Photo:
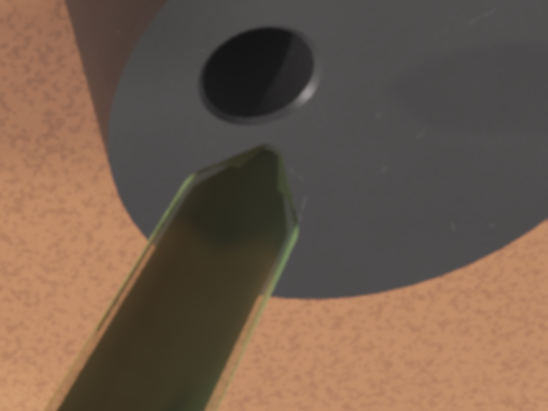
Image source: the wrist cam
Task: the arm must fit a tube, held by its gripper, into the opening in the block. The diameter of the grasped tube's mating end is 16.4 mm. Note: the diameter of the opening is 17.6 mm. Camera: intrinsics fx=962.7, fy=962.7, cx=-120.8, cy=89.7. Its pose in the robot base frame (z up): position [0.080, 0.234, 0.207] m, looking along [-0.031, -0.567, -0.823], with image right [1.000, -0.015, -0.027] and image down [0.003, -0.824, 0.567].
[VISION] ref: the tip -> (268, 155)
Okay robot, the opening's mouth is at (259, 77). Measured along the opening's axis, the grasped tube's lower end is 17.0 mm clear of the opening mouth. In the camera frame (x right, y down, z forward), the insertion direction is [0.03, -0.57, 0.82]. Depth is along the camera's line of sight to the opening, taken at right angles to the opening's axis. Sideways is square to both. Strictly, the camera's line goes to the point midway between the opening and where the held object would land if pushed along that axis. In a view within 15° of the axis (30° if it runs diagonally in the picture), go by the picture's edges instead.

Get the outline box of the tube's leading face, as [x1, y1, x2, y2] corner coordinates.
[254, 144, 282, 166]
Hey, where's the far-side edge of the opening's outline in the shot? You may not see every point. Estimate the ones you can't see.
(278, 114)
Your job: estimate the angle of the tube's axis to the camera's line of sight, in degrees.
39°
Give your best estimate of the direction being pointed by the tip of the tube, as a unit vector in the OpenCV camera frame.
[0.56, -0.52, 0.65]
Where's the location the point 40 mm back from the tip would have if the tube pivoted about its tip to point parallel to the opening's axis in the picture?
(374, 371)
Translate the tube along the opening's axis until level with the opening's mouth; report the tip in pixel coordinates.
(236, 91)
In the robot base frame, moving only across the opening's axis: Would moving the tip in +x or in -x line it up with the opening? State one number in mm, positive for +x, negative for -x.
3.1
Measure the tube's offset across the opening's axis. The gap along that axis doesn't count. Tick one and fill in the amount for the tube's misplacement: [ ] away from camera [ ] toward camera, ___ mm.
Away from camera, 0.6 mm
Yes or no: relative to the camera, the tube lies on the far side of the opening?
Yes
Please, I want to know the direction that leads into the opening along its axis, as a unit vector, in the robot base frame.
[0.00, 0.00, -1.00]
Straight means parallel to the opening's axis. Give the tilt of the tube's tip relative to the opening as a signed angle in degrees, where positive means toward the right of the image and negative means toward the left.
+29°
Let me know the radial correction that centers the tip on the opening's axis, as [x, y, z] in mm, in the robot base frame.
[3.1, 2.7, 0.0]
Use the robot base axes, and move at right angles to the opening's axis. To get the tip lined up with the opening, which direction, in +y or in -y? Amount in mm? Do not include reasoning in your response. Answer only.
+y, 2.7 mm
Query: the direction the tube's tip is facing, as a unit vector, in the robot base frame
[0.54, 0.05, -0.84]
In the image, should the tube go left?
No
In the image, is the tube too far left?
Yes
